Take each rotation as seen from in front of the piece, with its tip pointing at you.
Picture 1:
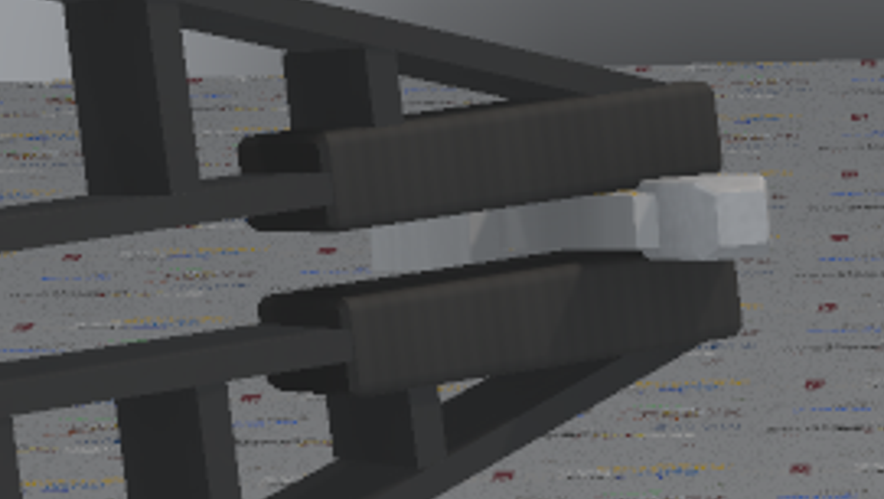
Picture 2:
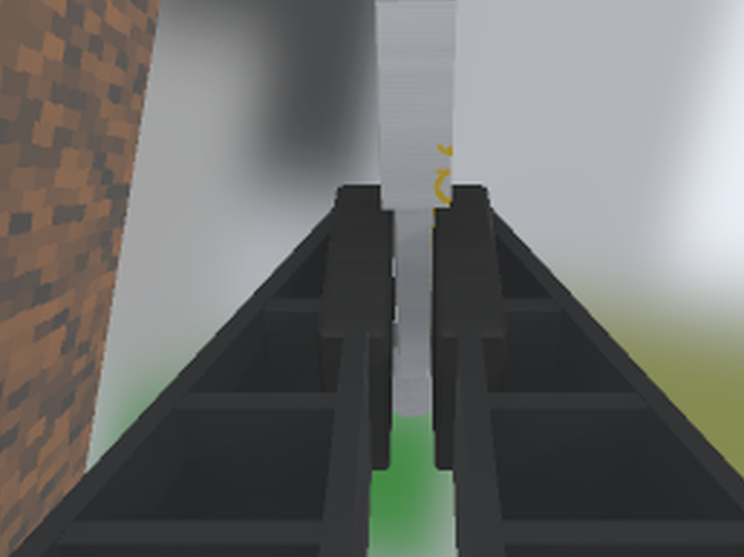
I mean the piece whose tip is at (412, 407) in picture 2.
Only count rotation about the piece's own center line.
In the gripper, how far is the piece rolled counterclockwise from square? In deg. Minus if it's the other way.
-3
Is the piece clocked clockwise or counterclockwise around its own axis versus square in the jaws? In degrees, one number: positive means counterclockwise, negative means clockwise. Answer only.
-3
